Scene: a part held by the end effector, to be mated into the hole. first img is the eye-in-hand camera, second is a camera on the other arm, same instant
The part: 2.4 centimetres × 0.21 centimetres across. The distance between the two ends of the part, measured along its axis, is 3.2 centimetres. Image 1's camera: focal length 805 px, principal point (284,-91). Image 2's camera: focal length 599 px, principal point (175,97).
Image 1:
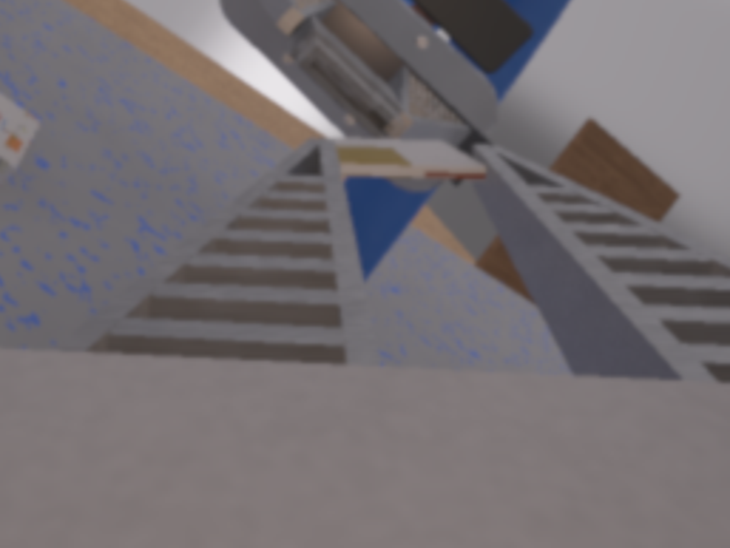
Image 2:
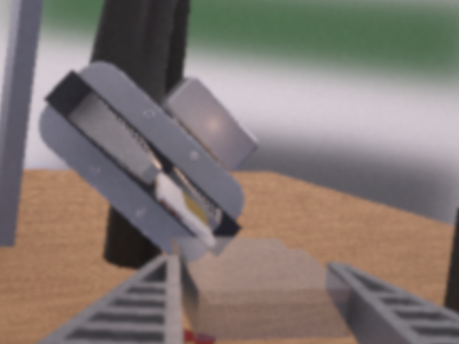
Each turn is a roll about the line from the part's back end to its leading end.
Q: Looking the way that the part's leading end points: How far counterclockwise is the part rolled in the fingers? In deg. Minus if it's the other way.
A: 0
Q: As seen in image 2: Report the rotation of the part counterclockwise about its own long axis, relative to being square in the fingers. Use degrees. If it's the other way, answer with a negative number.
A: 0
